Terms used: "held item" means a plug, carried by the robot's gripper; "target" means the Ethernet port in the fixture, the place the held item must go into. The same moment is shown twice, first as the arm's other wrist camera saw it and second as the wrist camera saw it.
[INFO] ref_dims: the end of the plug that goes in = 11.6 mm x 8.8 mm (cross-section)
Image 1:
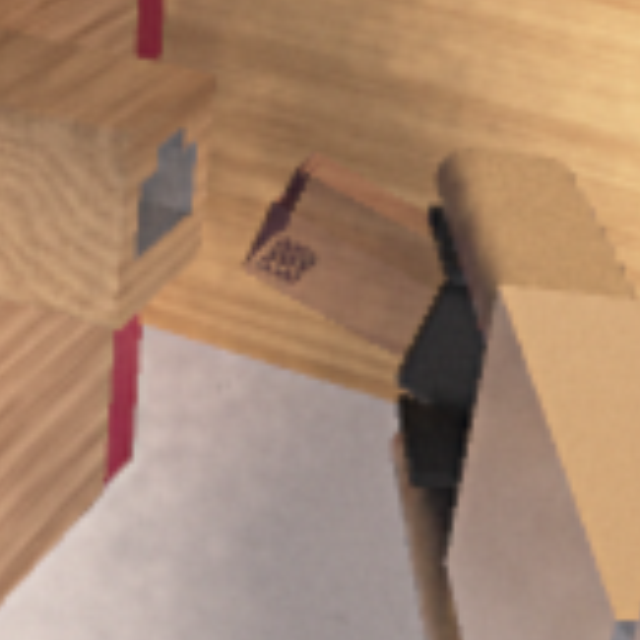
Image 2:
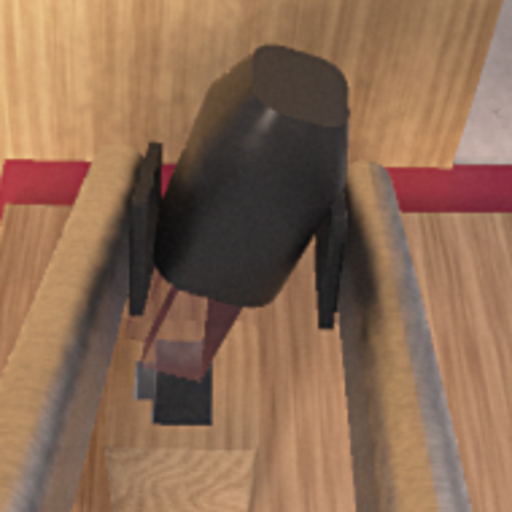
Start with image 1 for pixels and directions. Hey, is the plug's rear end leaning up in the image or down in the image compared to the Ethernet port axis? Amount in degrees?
Down, 15°
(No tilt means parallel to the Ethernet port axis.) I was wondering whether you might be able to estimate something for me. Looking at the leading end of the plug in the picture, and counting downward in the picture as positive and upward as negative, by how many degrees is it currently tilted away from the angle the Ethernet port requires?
-15°
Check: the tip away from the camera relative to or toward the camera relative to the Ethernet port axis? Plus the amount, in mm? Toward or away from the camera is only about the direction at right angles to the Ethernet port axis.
0 mm
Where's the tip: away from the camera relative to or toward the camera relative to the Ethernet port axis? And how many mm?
0 mm
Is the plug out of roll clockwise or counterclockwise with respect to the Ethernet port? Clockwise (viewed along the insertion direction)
Clockwise
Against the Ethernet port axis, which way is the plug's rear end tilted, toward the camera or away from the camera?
Away
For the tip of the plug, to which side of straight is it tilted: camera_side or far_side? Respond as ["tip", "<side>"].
["tip", "camera_side"]
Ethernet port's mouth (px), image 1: [166, 198]
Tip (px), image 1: [279, 214]
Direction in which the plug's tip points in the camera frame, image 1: [-0.86, -0.48, 0.16]
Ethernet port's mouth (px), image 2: [183, 382]
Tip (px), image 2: [174, 332]
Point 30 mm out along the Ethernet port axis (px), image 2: [184, 211]
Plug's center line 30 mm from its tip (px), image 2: [270, 146]
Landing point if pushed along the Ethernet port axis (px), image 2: [174, 381]
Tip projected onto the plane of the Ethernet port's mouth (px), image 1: [168, 188]
